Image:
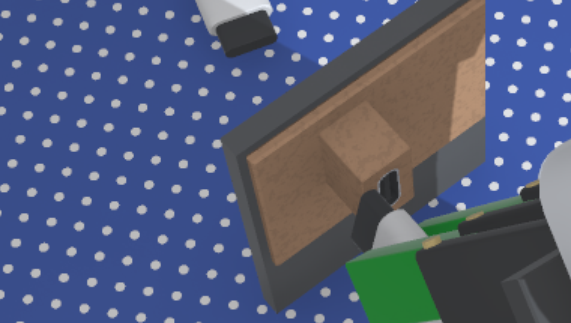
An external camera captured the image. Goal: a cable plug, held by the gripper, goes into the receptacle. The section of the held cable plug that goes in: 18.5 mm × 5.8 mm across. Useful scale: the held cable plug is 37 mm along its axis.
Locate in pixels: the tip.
(363, 214)

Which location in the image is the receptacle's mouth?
(389, 189)

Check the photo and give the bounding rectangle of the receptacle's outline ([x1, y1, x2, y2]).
[379, 170, 398, 208]

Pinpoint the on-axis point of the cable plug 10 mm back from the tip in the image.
(384, 238)

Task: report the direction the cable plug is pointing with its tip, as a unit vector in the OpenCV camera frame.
[-0.58, -0.64, 0.50]

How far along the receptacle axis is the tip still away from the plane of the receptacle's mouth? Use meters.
0.0041 m

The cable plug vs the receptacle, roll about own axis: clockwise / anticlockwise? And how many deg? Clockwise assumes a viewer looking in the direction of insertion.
24 degrees clockwise

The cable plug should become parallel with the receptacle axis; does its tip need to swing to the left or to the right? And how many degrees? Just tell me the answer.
0 degrees

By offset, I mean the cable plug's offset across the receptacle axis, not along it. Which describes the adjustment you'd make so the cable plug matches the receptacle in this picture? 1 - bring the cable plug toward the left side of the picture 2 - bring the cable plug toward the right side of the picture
2

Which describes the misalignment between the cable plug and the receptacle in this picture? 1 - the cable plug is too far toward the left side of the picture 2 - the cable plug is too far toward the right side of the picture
1

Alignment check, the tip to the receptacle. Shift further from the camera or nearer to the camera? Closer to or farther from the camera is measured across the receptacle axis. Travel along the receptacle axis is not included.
Further

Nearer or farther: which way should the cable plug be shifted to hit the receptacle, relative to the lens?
Farther

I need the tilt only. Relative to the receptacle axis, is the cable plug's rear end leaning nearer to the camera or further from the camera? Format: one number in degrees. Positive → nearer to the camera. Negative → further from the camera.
10

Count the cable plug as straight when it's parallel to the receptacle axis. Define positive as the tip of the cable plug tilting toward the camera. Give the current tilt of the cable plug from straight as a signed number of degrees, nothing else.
-10

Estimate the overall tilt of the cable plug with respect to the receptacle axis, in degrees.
10
